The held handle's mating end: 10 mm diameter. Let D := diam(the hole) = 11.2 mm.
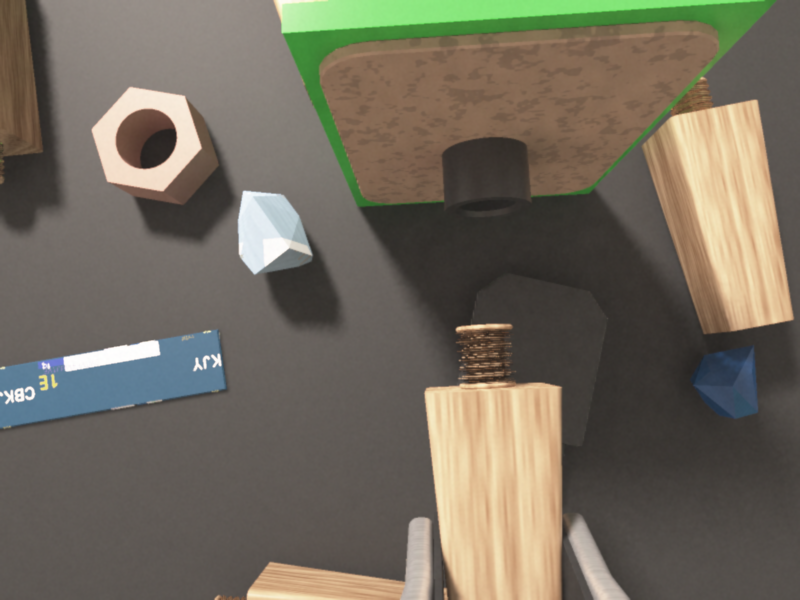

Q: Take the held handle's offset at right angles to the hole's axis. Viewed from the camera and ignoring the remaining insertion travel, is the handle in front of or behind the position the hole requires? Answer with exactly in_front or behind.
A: in_front
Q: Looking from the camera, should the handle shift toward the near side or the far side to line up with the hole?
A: Far side
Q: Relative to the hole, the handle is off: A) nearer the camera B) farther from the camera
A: A
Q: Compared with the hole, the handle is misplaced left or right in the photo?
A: Left
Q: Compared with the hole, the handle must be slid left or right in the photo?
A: Right
